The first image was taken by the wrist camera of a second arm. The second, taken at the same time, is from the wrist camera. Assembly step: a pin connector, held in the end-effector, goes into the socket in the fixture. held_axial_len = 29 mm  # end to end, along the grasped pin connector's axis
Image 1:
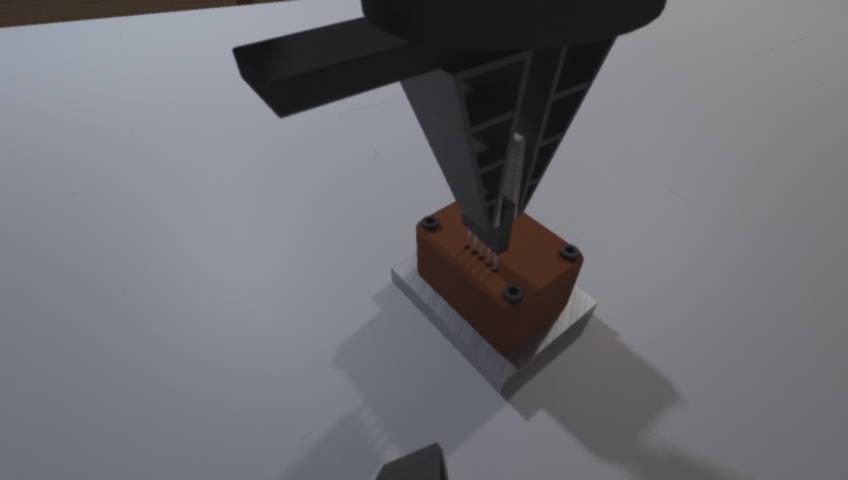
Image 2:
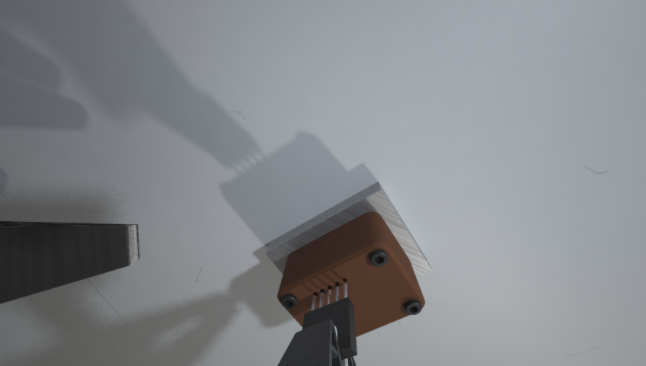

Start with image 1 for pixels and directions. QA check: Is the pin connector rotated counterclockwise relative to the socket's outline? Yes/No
No
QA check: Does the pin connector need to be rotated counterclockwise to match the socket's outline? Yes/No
Yes
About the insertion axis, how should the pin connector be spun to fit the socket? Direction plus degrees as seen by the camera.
CCW 4°
